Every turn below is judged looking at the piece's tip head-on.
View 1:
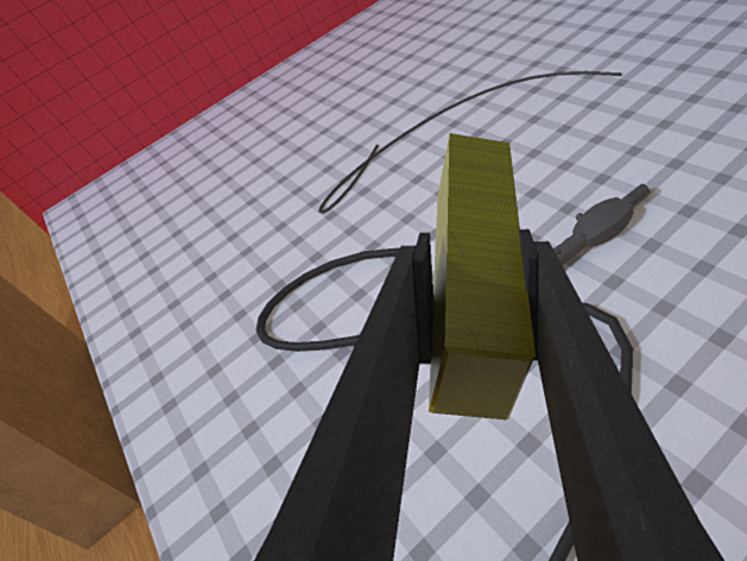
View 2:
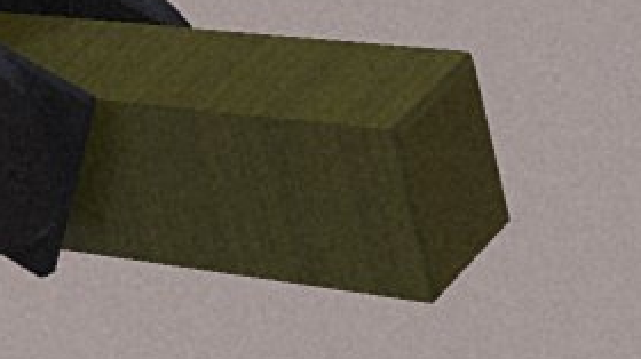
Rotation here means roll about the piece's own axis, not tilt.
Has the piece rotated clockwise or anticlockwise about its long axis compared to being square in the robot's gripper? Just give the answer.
anticlockwise
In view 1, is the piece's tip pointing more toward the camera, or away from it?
away
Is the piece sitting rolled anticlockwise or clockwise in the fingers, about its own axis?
anticlockwise
